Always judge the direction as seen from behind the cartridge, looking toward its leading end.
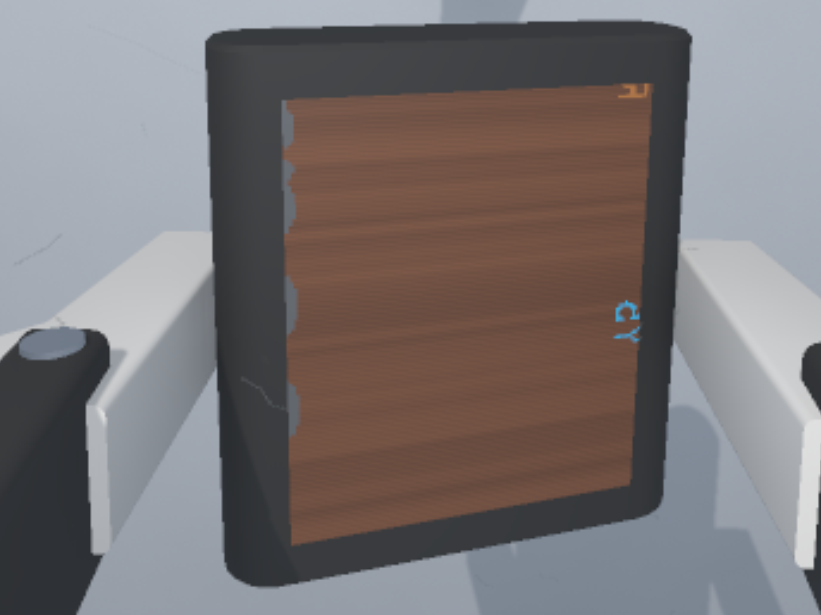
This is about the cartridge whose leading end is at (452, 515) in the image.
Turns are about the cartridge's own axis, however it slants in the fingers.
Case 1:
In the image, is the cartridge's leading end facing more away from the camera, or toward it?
Away
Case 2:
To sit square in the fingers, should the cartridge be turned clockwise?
Yes
